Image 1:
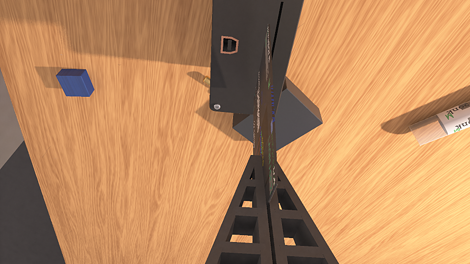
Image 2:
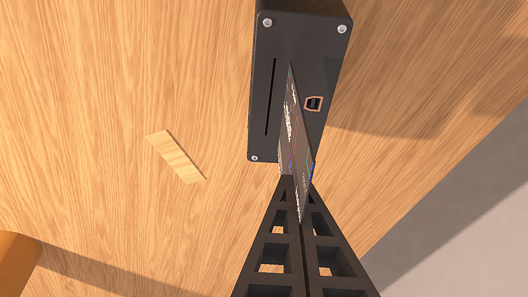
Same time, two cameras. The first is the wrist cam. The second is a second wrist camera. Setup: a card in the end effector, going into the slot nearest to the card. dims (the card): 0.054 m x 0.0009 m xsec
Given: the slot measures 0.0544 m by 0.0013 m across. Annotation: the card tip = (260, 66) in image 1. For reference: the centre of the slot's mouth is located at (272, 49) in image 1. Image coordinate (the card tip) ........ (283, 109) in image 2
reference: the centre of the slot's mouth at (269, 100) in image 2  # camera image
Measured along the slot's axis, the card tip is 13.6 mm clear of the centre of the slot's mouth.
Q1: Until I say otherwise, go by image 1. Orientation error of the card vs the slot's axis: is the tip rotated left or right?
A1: Right
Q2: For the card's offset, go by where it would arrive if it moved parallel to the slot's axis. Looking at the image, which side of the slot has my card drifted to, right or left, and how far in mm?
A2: Left, 8 mm
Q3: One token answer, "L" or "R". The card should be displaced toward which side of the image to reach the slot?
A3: R
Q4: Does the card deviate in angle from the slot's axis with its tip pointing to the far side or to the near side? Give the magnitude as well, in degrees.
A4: Near side, 10 degrees
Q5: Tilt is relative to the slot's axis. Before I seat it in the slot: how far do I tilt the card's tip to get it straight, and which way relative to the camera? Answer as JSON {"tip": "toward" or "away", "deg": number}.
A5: {"tip": "away", "deg": 10}
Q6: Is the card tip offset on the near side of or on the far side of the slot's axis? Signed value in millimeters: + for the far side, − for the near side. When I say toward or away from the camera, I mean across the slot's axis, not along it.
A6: +2
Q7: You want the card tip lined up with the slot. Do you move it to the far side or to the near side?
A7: Near side
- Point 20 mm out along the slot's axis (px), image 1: (275, 67)
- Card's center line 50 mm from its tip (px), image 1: (261, 139)
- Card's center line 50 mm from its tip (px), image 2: (291, 163)
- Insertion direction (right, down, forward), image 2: [0.00, -0.70, 0.72]
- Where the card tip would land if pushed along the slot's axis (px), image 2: (282, 95)
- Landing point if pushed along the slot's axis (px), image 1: (260, 55)
